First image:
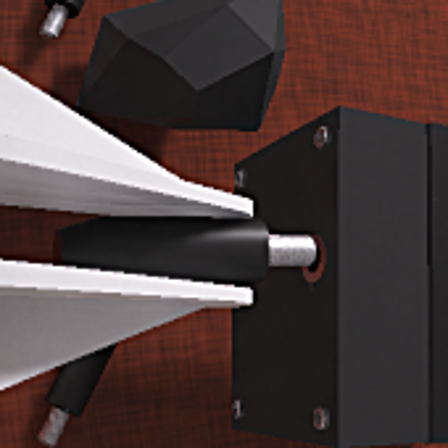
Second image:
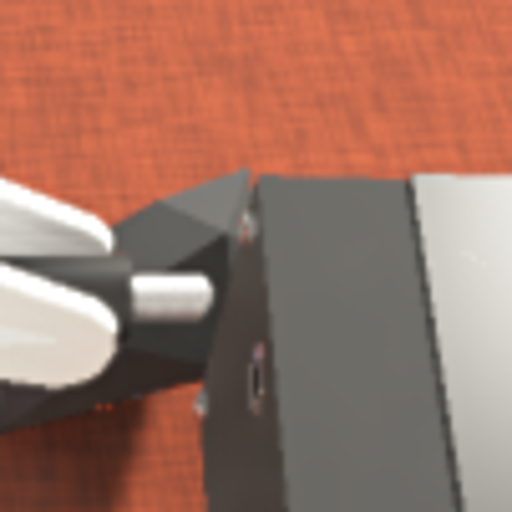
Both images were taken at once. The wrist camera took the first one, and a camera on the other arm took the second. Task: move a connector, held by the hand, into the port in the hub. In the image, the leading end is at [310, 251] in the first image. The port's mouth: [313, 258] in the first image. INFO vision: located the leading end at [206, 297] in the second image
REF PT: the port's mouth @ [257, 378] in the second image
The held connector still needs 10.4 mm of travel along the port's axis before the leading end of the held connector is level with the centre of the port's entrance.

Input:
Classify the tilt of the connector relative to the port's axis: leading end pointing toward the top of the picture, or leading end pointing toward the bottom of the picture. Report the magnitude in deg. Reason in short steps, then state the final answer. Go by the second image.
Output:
Leading end at [206, 297]
10 mm back along its center line: [133, 298]
If it were straight, that would be at [132, 295]
The difference has a component of 3.1 px toward the bottom of the picture
At about 7.64 px/mm, that's 3.1 / 7.64 = 0.4 mm
Its tail end leans asin(0.4 / 10) = 2° that way, so its leading end points toward the top of the picture
So: Up, 2°

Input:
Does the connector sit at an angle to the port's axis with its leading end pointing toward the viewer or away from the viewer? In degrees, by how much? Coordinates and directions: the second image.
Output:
Away, 4°

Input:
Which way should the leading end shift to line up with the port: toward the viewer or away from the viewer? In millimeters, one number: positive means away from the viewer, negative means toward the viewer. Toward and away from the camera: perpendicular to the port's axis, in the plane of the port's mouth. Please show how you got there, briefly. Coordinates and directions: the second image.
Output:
The second image: leading end at [206, 297], port at [257, 378]
The first image: leading end at [310, 251], port at [313, 258]
Let g be the gap along the axis, d the offset away from the second image's camera, and s the offset downward in the second image
s ≈ -10.7 mm
In the second image it looks 7.4 mm out along the axis: 0.98 g + 0.19 d = 7.4
In the first image it looks -1.4 mm across the axis (down is positive): -0.53 d + 0.85 s = -1.4
Solving: g = 10.4 mm, d = -14.5 mm
So: +14.5

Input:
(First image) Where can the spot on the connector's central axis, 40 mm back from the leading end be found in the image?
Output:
[90, 252]

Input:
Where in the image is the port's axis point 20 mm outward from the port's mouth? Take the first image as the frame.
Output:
[223, 252]

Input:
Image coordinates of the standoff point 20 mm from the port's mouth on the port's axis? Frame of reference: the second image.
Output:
[118, 373]

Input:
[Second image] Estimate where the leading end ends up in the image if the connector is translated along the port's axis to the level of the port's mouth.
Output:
[284, 300]

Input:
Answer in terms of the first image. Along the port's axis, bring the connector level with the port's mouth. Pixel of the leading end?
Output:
[360, 255]

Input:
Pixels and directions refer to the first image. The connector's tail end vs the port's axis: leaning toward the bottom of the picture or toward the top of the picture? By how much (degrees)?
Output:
Down, 4°

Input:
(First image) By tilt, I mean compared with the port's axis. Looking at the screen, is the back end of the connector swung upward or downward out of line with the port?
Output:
downward
